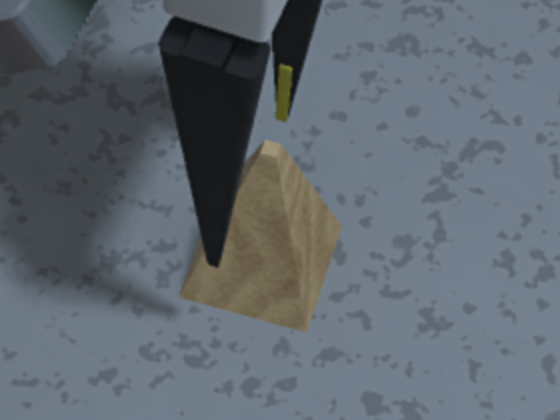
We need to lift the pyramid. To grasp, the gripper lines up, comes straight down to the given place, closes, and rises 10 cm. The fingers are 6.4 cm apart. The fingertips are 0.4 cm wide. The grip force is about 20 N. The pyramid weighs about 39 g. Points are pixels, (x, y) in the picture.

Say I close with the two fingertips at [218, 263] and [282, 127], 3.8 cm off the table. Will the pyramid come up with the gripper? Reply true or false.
true
